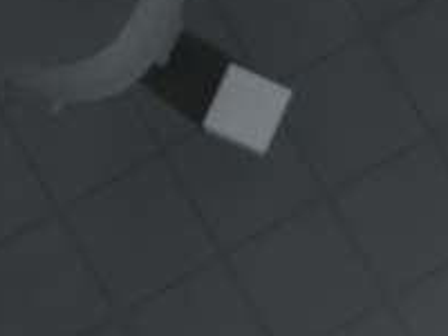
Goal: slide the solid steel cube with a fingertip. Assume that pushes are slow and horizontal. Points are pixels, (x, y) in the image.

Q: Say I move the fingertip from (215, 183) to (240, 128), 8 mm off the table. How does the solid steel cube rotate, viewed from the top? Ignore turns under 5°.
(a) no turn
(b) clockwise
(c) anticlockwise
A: a
